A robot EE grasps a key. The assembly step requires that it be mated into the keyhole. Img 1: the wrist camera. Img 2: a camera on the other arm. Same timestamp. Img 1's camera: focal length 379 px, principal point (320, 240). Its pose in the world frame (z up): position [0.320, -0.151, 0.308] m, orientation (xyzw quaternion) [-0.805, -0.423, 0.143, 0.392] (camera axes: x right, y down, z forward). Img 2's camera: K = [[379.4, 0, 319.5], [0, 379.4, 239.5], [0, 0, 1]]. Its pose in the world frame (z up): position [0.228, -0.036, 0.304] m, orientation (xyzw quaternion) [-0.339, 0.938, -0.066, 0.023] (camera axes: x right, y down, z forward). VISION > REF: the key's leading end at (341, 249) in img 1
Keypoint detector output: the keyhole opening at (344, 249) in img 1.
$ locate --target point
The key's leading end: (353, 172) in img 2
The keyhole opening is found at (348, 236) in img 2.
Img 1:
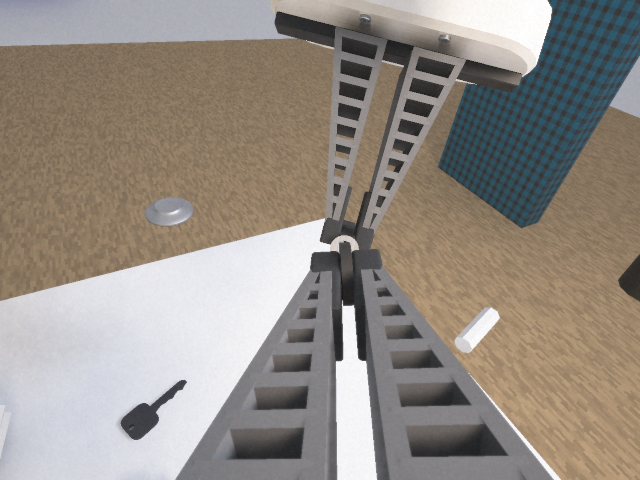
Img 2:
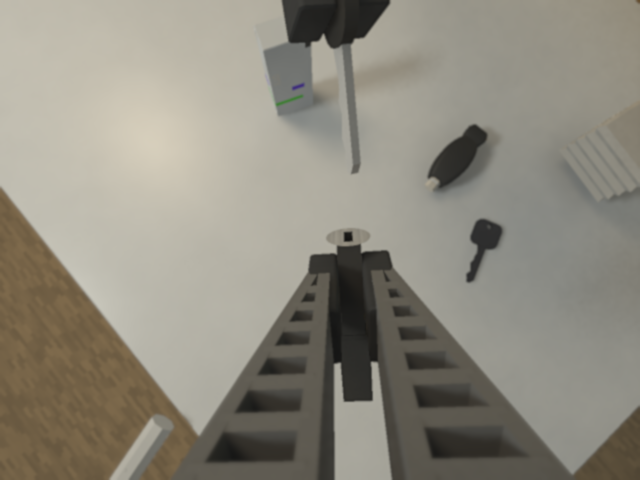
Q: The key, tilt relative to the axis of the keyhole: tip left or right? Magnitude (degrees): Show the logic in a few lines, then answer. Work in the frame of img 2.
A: Tip at (353, 172)
30 mm back along its center line: (341, 49)
If it were straight, that would be at (346, 48)
The difference has a component of 5.0 px left
At about 4.23 px/mm, that's 5.0 / 4.23 = 1.2 mm
Its back end leans asin(1.2 / 30) = 2° that way, so its tip points right
So: right, 2 degrees

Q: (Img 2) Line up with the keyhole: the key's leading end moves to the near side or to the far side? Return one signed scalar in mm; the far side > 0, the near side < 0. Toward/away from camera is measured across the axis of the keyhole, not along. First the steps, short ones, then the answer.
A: Tip at (353, 172), keyhole at (348, 236)
Gap along the axis ≈ 20.0 mm
Pushed straight in, it lands at (356, 240)
Its miss has a component of 4.5 px to the near side
Scale that way ≈ 1.37 px/mm
Offset = 4.5 / 1.37 = 3.3 mm
So: 3.3

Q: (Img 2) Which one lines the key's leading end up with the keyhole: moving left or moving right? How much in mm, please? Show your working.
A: Tip at (353, 172), keyhole at (348, 236)
Gap along the axis ≈ 20.0 mm
Pushed straight in, it lands at (356, 240)
Its miss has a component of 8.3 px right
Scale that way ≈ 3.41 px/mm
Offset = 8.3 / 3.41 = 2.4 mm
So: left, 2.4 mm

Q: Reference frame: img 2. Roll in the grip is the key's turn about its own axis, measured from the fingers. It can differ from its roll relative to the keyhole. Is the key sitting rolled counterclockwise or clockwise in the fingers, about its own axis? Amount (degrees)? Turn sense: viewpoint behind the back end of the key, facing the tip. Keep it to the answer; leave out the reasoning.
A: 0 degrees

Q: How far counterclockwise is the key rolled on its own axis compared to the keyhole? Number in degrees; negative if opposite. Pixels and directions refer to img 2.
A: 18

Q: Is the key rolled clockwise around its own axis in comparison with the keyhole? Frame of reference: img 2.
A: no

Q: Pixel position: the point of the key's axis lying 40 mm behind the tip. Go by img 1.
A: (346, 273)

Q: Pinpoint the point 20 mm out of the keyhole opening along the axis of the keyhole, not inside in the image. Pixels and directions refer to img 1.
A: (344, 258)

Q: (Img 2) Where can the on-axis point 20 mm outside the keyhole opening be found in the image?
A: (344, 170)

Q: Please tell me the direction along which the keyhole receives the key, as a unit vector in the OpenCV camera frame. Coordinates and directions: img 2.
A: [0.09, 0.91, 0.40]

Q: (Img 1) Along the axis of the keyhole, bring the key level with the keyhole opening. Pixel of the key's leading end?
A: (341, 241)

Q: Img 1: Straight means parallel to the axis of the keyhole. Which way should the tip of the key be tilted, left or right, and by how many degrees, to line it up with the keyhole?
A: Right, 2 degrees

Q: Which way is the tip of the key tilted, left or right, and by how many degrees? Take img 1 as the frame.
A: Left, 2 degrees
